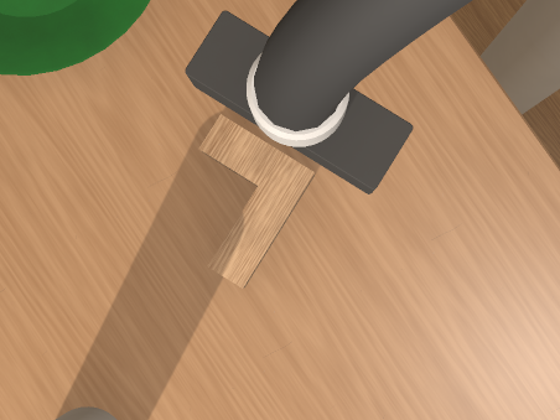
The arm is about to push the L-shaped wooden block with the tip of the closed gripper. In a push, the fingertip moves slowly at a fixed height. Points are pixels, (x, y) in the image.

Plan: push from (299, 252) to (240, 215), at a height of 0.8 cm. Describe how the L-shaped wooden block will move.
It slides, and turns clockwise by about 20° (seen from above).
